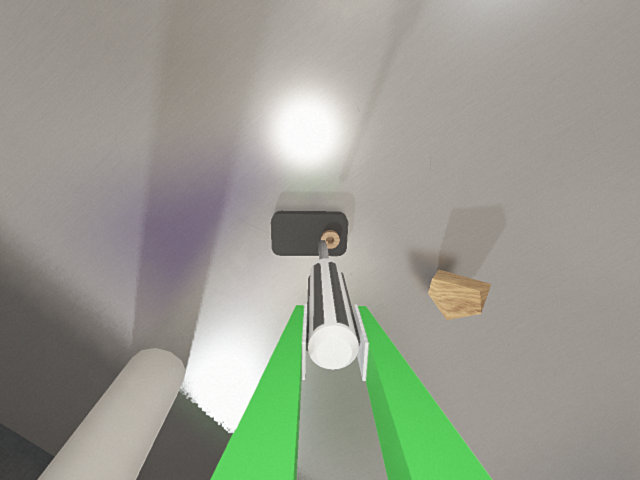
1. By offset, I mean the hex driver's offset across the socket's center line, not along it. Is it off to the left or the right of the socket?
left

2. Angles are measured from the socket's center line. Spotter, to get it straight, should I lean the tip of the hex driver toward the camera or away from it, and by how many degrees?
Toward the camera, 5°

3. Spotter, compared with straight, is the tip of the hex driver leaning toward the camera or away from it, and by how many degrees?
Away from the camera, 5°

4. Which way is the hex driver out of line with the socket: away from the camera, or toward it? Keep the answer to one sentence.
It is out of line toward the camera.

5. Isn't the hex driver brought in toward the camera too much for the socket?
Yes

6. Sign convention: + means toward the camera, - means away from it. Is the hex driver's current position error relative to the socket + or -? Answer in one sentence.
The error is +.
